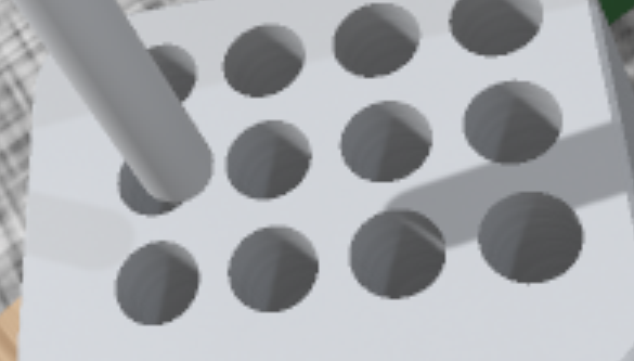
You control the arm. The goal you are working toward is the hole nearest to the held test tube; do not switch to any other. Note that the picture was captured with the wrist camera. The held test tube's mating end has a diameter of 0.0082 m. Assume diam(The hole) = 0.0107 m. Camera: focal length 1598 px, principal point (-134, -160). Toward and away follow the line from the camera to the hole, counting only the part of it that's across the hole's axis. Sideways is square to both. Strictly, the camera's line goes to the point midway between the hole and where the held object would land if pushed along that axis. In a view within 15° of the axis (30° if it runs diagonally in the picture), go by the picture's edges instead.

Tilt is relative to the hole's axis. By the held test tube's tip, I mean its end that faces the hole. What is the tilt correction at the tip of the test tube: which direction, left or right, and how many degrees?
Right, 3°
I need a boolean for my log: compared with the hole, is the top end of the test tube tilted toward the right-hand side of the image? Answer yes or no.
yes
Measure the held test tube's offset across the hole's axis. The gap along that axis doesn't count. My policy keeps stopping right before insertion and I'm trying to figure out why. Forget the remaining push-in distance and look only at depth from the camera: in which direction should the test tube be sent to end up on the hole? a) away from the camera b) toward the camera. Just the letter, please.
b
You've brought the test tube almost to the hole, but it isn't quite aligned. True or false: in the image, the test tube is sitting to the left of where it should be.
True
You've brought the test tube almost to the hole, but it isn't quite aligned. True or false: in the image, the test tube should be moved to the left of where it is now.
False
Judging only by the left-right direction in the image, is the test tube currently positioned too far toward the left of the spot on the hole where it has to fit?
Yes
